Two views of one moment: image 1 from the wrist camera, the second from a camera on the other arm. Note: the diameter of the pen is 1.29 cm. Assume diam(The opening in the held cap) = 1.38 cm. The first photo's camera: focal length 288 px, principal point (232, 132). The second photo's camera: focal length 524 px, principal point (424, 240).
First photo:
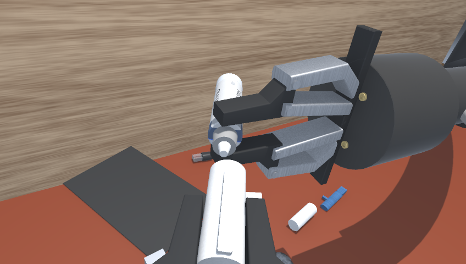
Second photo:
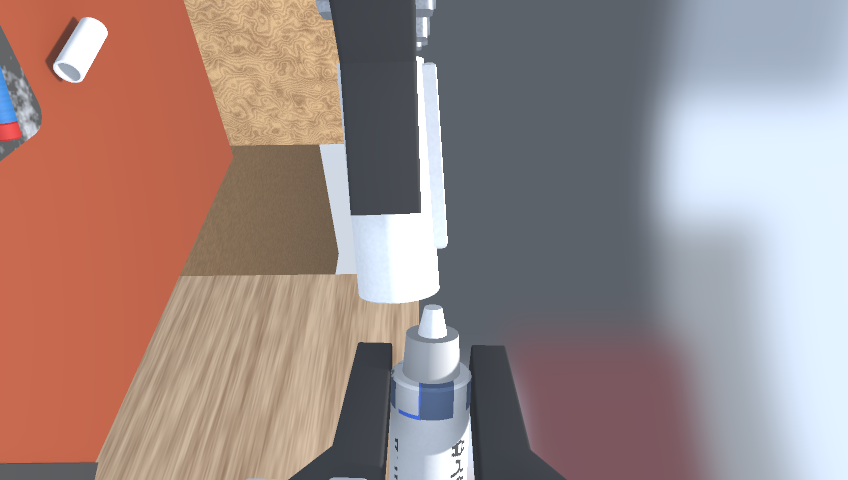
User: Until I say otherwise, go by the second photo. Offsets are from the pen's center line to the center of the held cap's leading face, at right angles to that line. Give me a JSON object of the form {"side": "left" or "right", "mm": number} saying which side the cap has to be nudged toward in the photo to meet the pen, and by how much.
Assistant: {"side": "right", "mm": 7.4}
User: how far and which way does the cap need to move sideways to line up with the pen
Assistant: 7.4 mm right
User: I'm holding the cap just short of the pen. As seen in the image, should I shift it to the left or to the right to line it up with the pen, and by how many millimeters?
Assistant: To the right, 7.4 mm
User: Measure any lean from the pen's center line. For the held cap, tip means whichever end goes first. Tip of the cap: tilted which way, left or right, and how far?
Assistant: 6° to the right
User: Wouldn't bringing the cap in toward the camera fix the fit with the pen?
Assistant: No
